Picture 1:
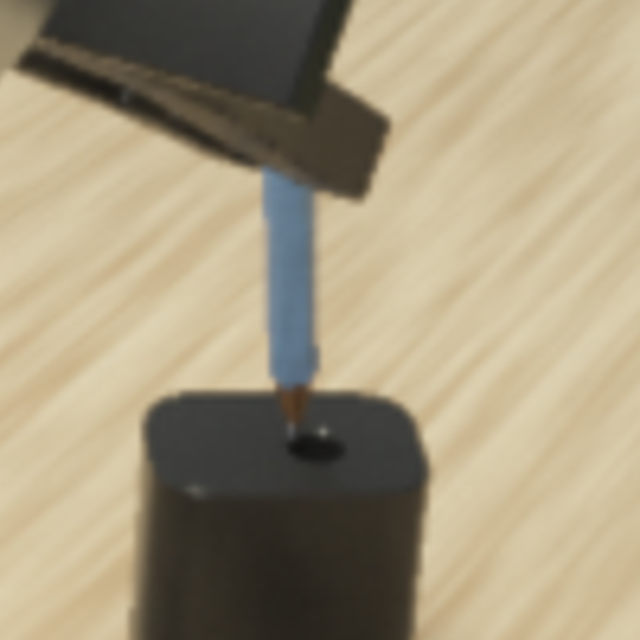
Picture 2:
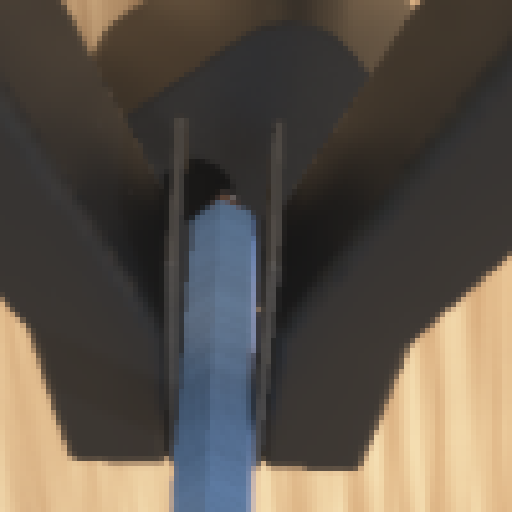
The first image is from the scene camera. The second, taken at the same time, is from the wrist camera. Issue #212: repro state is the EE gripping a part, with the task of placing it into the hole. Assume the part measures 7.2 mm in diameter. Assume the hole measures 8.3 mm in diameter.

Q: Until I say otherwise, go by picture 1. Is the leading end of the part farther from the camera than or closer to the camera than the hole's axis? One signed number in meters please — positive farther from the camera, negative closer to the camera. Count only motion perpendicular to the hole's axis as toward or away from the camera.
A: 0.002

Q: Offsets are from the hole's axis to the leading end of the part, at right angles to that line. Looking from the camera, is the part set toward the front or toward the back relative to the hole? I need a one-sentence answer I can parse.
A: It is set toward the back.

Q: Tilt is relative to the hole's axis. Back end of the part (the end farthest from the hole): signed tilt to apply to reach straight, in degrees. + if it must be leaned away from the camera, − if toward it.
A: 4°

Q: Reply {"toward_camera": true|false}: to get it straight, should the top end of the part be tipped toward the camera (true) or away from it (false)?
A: {"toward_camera": false}

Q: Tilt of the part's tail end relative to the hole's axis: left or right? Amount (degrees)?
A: 5° left

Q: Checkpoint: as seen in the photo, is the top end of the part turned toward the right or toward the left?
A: left
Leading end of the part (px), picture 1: [295, 438]
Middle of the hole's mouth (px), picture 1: [316, 447]
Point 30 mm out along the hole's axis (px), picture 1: [333, 261]
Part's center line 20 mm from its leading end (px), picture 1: [292, 320]
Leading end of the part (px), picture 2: [226, 194]
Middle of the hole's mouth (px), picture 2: [195, 193]
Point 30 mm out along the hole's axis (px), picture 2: [172, 328]
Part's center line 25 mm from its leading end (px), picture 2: [222, 281]
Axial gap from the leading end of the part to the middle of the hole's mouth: 0.000 m
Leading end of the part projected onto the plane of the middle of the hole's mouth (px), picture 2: [226, 193]
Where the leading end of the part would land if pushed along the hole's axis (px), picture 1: [295, 439]

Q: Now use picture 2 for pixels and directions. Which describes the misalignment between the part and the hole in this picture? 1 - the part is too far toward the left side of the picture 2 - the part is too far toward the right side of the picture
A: 2
